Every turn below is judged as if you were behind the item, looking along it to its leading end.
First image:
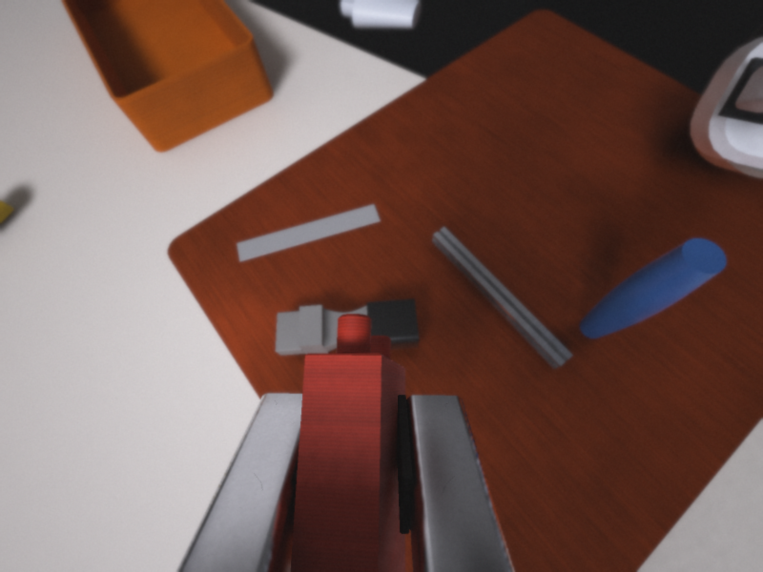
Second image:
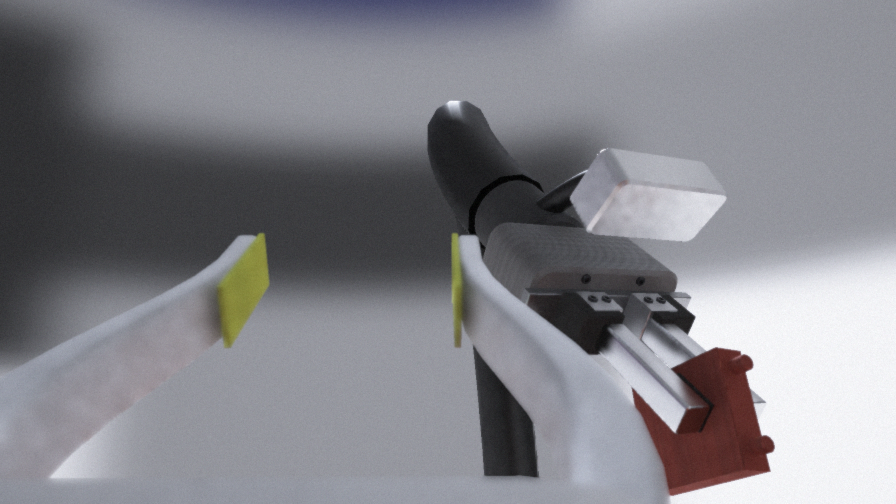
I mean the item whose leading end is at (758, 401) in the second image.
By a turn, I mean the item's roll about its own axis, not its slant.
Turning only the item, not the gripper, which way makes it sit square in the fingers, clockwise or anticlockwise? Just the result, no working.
Clockwise
